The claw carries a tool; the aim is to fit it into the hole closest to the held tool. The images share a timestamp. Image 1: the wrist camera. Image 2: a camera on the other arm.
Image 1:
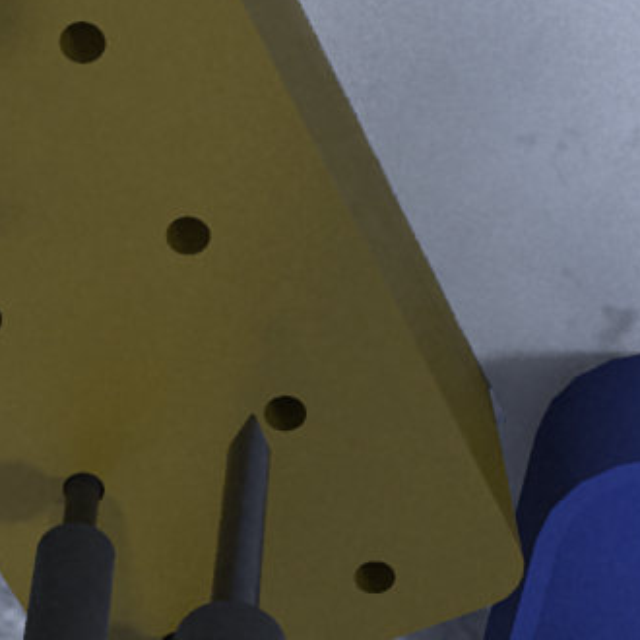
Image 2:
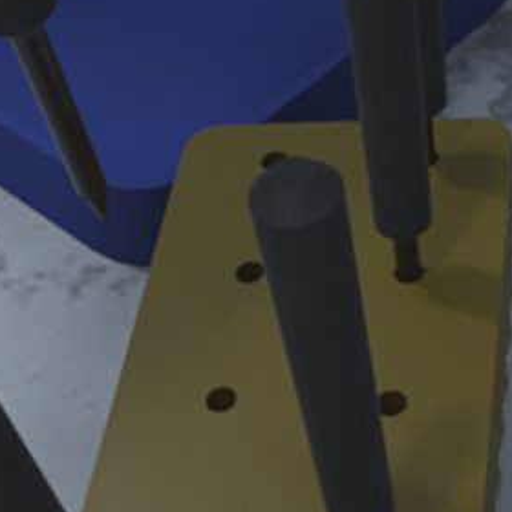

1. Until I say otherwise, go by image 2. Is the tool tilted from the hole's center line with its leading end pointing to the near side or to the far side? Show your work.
If it were straight, the tool would be seen about 50° from end-on
It's seen about 45° from end-on
Its tail end leans 50 - 45 = 5° to the near side, so its leading end points to the far side
Answer: Far side

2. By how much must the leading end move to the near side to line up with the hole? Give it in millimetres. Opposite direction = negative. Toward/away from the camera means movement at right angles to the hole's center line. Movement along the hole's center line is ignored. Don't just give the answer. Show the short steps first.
Image 2: leading end at [105, 219], hole at [221, 399]
Image 1: leading end at [252, 416], hole at [188, 235]
Let g be the gap along the axis, d the offset away from image 2's camera, and s the offset to the right in image 2
s ≈ -5.7 mm
In image 2 it looks 23.5 mm out along the axis: 0.65 g + 0.76 d + 0.02 s = 23.5
In image 1 it looks 6.2 mm across the axis (right is positive): 0.82 d - 0.57 s = 6.2
Solving: g = 32.1 mm, d = 3.6 mm
Answer: 3.6
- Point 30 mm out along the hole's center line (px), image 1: [177, 421]
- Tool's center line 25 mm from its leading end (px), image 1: [233, 613]
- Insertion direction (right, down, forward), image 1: [0.02, -0.38, 0.92]
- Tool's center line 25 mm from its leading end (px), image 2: [30, 39]
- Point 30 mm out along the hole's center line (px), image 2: [165, 237]
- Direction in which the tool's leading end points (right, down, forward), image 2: [0.14, 0.43, 0.89]
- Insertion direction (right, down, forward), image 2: [0.15, 0.51, 0.85]
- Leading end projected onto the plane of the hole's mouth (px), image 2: [175, 394]
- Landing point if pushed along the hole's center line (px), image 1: [252, 216]
